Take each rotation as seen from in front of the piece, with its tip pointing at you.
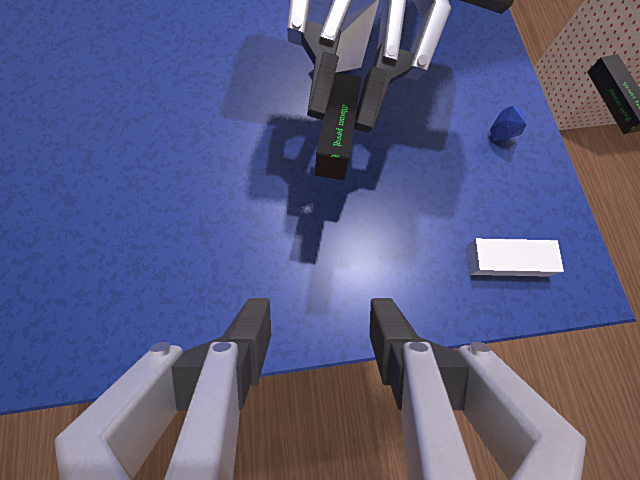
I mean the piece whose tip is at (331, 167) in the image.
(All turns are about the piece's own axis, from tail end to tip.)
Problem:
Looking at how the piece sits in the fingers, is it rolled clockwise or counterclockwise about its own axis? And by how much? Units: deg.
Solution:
8° counterclockwise

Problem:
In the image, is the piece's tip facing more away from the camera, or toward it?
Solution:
Toward

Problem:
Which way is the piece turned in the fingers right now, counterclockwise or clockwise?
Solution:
Counterclockwise
